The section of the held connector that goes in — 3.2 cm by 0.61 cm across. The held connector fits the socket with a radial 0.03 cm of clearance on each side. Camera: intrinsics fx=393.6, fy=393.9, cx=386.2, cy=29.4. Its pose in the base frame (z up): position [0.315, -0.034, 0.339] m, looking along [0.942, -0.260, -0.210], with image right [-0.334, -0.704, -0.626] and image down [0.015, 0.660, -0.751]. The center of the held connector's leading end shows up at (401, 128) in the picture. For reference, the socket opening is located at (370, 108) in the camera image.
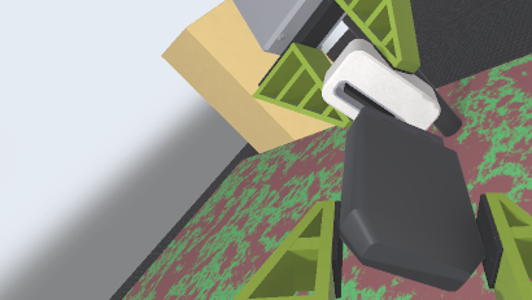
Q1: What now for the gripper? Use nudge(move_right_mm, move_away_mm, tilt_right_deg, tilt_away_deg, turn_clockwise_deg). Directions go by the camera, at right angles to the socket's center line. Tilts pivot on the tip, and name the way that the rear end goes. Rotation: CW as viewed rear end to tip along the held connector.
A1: nudge(-10.7, 4.5, 2, -8, 10)
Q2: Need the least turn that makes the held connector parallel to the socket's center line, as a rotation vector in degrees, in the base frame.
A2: [2, 5, 6]
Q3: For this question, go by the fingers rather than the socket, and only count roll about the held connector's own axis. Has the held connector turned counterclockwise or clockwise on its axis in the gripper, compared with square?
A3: clockwise
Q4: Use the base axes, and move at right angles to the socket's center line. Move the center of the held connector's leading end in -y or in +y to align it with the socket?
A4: +y
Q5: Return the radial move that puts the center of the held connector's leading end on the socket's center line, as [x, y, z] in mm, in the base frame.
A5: [4.4, 10.5, 2.1]
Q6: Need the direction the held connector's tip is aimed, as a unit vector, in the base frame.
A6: [0.86, -0.49, 0.15]
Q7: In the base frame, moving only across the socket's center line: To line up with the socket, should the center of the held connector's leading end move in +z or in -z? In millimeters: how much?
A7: +z, 2 mm
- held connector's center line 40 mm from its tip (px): (412, 230)
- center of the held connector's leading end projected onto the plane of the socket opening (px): (395, 95)
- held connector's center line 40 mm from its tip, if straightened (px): (416, 213)
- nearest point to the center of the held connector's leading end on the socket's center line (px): (371, 143)
